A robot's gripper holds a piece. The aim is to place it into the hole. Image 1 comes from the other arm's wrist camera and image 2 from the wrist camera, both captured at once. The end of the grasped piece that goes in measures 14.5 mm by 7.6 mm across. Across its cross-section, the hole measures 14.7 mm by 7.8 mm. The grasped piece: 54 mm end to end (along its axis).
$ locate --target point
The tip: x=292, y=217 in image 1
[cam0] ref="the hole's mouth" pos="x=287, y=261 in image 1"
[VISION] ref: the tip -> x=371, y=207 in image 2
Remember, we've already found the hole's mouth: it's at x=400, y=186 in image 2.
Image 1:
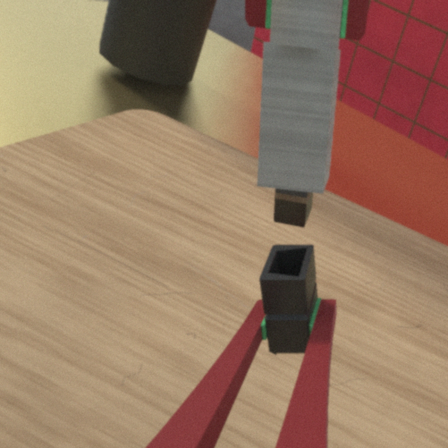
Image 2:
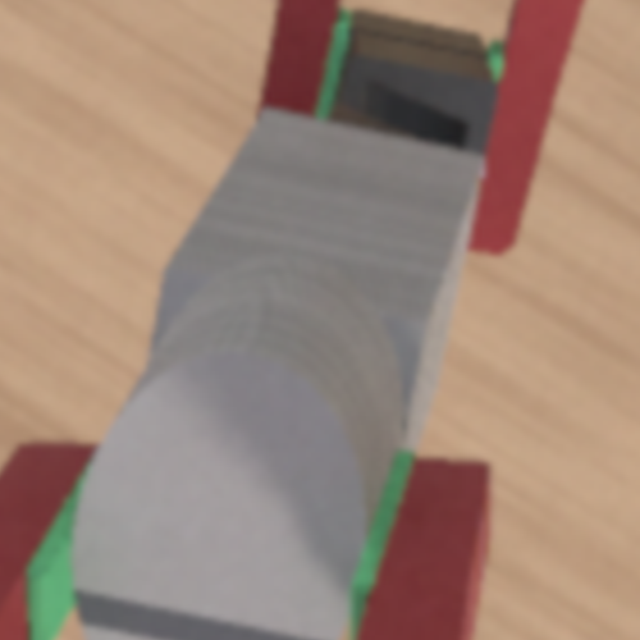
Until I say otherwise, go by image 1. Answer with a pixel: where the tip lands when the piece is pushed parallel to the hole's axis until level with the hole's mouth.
x=297, y=263

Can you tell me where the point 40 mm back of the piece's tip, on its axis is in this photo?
x=304, y=45

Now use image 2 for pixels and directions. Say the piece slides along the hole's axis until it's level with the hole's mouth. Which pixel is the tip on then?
x=369, y=168

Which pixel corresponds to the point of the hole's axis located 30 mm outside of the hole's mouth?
x=411, y=287

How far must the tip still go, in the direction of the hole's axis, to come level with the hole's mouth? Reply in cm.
1.3 cm

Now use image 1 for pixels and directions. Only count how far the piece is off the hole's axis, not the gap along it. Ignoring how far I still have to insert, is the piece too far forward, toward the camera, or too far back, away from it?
It's too far forward.

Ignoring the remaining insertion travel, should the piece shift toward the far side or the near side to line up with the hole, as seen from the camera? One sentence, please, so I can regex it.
It should shift toward the far side.

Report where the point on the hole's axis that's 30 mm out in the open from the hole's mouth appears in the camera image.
x=276, y=149

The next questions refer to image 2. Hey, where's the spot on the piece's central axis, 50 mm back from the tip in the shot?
x=234, y=511

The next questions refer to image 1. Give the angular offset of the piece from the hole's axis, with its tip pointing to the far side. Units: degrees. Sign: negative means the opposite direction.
-6

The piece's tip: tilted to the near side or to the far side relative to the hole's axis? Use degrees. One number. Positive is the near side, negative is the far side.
6

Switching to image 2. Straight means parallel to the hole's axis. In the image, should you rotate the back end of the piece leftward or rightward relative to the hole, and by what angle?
Rightward, 9°
